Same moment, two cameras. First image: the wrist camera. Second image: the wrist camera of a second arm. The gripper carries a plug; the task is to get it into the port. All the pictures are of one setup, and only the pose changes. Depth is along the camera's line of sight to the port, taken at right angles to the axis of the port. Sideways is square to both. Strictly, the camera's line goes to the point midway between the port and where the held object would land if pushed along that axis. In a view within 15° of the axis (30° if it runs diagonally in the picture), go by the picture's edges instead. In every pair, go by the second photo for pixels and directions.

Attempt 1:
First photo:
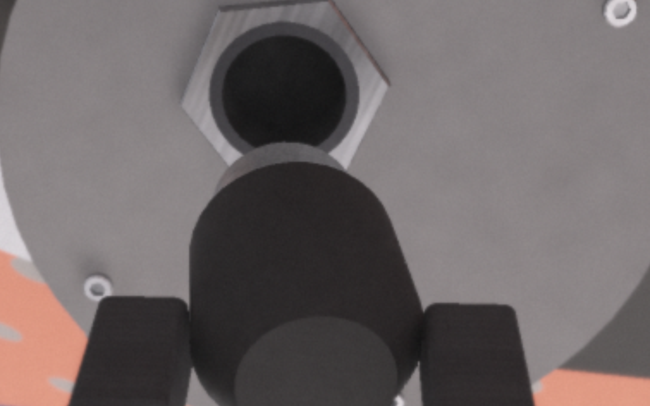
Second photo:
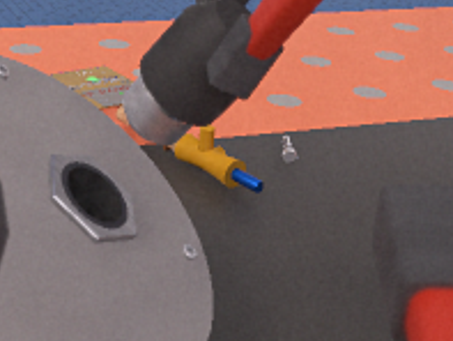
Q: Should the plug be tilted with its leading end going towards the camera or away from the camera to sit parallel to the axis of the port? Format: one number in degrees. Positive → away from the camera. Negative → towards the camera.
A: -7

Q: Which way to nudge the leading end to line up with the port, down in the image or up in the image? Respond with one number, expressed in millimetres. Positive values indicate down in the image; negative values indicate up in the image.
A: +4.0

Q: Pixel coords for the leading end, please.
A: (146, 122)

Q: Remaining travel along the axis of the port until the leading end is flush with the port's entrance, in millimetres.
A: 27.4 mm

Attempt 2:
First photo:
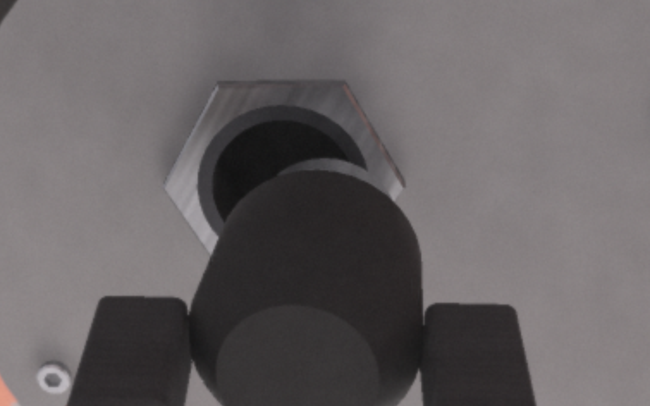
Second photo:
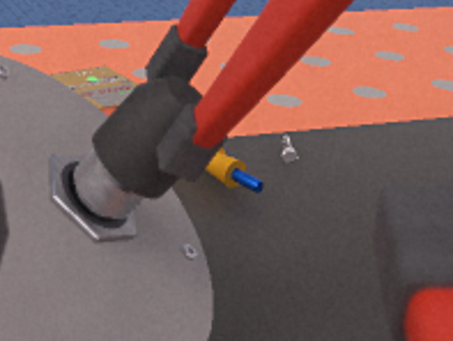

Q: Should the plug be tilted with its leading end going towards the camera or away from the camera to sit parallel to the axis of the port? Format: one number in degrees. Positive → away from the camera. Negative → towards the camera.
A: +3

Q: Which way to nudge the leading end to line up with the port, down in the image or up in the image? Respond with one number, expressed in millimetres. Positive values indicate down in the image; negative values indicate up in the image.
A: -0.8

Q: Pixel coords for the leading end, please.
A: (95, 198)

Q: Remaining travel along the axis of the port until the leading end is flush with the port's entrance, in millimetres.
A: 3.4 mm

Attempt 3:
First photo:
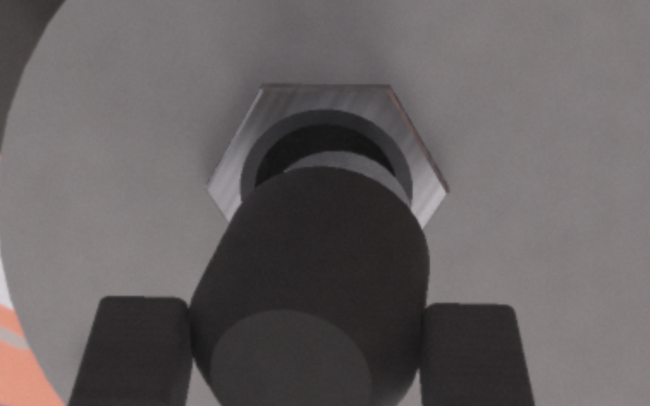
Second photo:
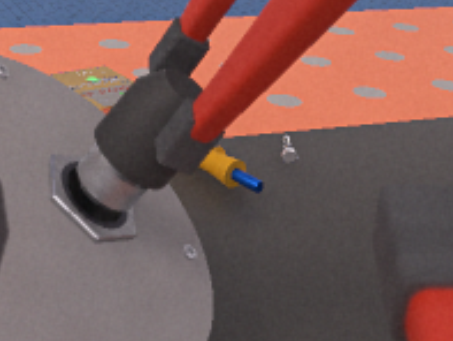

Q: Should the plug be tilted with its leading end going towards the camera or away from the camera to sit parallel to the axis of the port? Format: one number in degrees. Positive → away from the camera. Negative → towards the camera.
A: +3

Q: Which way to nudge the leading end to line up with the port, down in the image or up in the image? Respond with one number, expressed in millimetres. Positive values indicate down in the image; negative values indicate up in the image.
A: -0.2

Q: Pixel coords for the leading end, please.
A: (99, 191)

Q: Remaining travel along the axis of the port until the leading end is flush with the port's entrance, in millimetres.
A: 3.2 mm

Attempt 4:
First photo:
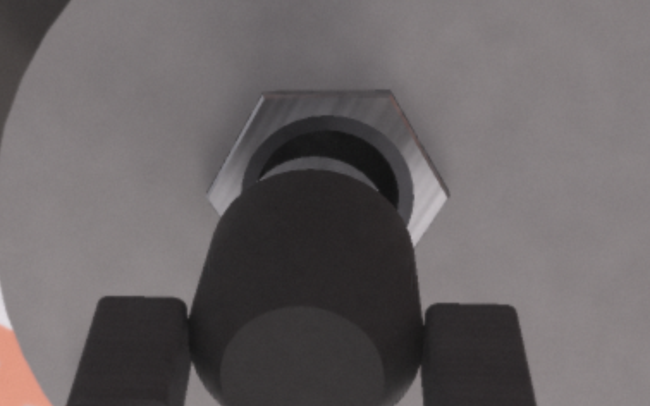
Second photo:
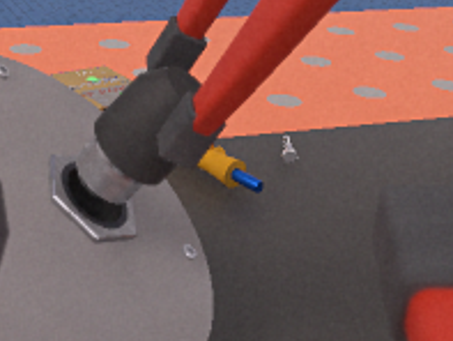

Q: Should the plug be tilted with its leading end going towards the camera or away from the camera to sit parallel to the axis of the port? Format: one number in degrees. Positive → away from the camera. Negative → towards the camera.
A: +1

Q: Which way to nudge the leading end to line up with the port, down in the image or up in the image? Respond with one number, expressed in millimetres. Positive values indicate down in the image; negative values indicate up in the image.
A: +1.9

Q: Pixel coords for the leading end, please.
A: (97, 182)

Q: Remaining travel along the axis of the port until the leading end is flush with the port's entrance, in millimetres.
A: 2.9 mm

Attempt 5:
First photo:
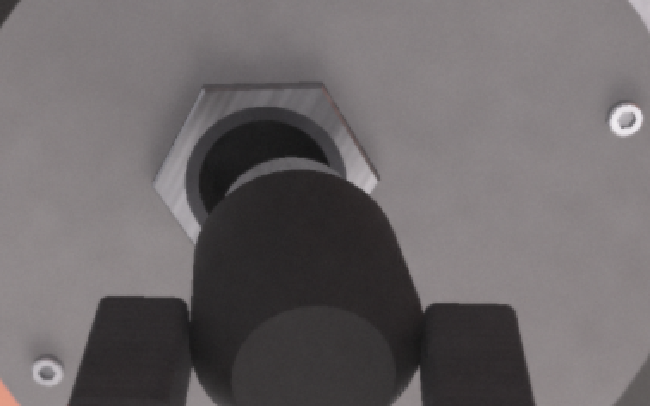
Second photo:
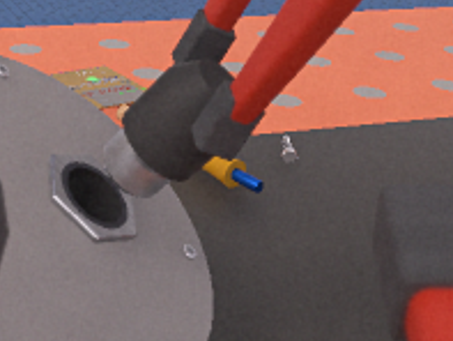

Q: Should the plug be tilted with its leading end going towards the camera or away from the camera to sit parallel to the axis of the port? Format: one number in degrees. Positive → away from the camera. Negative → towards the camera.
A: -2

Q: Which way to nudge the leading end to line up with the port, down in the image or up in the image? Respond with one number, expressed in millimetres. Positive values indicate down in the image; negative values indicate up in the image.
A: -1.7

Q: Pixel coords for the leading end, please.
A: (124, 175)

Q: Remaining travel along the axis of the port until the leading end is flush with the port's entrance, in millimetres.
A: 12.0 mm
